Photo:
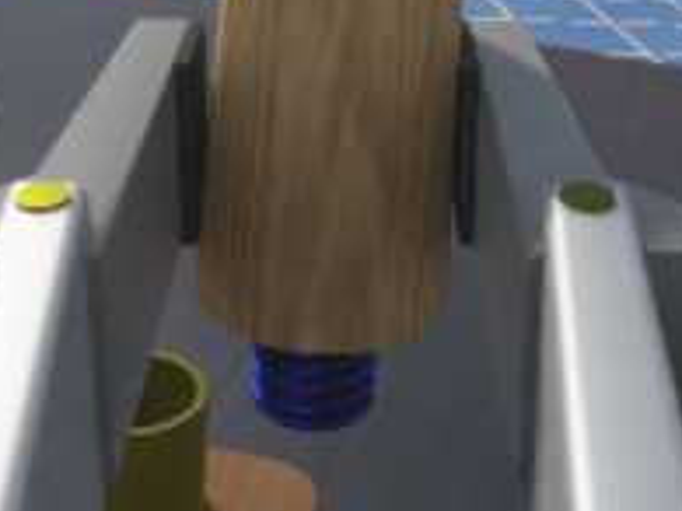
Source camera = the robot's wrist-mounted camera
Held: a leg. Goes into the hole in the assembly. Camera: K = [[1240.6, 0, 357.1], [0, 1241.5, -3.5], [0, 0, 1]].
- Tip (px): (312, 398)
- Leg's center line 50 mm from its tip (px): (340, 20)
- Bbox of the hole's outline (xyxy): [64, 354, 197, 428]
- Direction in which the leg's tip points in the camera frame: [-0.07, 0.96, 0.25]
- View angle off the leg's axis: 57°
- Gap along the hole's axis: 0.9 mm
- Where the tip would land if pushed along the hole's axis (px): (311, 404)

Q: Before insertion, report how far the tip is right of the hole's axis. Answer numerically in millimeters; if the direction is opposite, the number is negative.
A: +22.9

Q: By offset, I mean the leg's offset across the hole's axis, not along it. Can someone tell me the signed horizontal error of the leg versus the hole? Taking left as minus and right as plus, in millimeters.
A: +22.9 mm

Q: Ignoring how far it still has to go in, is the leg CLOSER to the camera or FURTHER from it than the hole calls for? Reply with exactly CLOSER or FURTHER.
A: CLOSER

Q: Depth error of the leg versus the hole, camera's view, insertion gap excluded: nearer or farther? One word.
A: nearer

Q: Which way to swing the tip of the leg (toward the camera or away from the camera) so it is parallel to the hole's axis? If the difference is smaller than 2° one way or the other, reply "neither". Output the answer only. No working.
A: neither

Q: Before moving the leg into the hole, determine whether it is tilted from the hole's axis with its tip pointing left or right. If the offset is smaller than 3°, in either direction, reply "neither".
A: neither

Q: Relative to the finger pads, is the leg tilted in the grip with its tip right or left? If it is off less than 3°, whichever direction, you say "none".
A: Left
